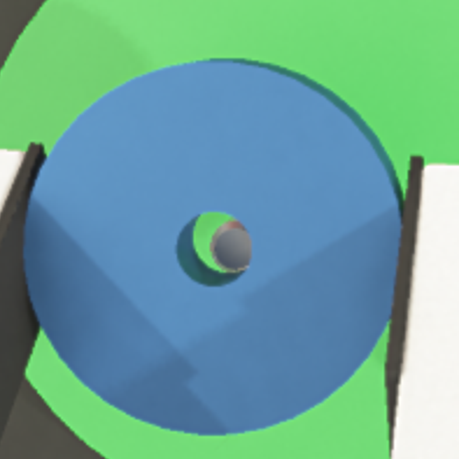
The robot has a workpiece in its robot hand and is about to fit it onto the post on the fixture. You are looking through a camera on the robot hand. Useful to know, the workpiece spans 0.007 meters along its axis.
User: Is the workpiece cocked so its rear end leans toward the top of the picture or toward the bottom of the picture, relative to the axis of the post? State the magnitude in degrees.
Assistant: Up, 2°
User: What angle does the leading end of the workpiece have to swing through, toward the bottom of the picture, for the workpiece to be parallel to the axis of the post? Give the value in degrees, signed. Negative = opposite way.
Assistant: -2
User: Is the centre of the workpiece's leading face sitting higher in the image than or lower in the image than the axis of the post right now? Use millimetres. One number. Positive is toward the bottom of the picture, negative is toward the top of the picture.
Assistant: -2.1
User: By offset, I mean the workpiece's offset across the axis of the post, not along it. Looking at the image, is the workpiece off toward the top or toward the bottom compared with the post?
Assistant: It's off toward the top of the image.
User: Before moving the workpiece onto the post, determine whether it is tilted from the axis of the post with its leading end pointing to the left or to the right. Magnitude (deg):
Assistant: Left, 3°
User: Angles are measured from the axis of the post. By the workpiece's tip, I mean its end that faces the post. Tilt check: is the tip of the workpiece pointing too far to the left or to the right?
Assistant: left
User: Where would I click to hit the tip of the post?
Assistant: (235, 249)
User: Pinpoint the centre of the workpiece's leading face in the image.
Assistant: (229, 236)
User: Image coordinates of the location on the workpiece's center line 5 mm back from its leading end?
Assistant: (218, 245)
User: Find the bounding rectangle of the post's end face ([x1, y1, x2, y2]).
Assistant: [214, 228, 256, 269]
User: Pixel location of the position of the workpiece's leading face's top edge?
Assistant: (227, 58)
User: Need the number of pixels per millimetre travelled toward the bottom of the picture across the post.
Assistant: 9.0
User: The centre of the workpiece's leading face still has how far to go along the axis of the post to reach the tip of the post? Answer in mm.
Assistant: 3.4 mm
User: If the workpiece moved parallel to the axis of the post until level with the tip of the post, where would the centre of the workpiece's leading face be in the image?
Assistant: (237, 230)
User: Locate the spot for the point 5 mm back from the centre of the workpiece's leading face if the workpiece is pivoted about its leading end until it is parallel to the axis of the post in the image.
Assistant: (216, 247)
